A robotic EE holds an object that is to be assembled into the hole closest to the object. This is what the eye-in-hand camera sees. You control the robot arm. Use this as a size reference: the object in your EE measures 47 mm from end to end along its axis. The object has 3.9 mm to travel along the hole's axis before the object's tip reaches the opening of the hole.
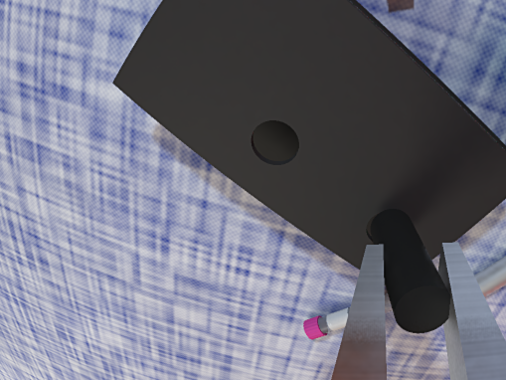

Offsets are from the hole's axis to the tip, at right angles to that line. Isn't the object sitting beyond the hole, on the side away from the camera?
No
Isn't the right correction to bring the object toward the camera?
No
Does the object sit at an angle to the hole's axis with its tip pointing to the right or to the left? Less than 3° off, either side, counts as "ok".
Left
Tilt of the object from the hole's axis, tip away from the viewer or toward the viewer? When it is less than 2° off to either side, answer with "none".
Away
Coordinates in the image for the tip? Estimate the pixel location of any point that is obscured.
(391, 228)
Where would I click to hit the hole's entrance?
(388, 229)
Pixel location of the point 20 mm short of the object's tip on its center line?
(402, 256)
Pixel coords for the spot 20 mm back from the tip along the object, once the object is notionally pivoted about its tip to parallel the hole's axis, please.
(396, 267)
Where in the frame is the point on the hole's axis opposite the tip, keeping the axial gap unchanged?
(389, 236)
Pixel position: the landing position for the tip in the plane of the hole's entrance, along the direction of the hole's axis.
(390, 221)
